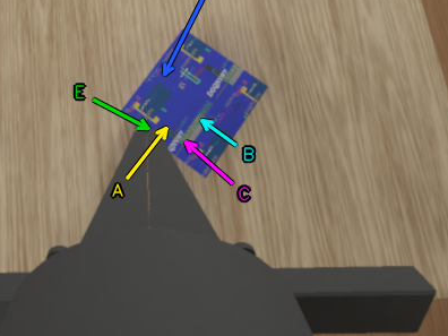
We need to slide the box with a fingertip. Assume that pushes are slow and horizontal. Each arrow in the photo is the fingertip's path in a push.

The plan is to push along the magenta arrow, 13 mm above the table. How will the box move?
It slides, and turns clockwise by about 15° (seen from above).
